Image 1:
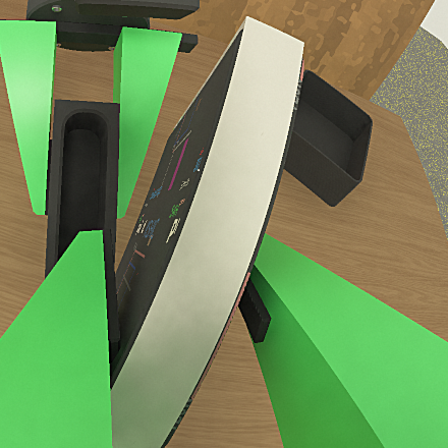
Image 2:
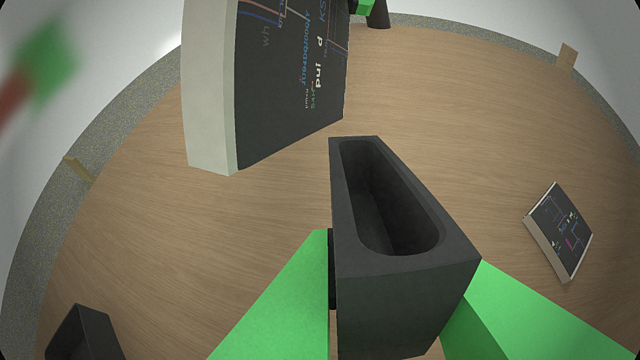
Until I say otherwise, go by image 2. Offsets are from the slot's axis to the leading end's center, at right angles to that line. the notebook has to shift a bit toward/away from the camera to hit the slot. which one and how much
toward, 5.6 mm

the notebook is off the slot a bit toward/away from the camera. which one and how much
away, 5.6 mm

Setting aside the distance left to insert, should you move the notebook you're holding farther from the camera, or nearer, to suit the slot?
Nearer

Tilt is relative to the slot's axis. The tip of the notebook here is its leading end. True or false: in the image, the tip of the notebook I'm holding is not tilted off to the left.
False

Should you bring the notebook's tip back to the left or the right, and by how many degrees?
The right, 6.9°

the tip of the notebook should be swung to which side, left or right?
right

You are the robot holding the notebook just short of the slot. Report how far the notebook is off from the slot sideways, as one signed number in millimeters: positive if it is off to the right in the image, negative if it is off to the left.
-27.3 mm
